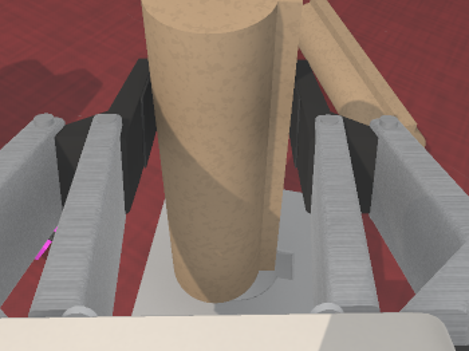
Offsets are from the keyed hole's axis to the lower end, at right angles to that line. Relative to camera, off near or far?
Near
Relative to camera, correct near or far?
Far
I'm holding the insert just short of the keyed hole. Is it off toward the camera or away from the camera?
It's off toward the camera.
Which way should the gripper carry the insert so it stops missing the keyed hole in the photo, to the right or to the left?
It should carry it to the right.
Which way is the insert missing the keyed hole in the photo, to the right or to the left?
It's missing it to the left.
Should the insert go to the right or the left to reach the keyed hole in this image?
The right
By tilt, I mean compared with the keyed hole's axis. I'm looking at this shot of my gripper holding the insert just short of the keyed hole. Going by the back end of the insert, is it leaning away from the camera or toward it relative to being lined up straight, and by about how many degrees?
Toward the camera, 5°
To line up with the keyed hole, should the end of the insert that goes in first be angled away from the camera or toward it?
toward
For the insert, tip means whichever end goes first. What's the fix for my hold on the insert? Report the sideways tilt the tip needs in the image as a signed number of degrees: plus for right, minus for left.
-6°
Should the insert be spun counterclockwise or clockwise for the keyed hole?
Clockwise
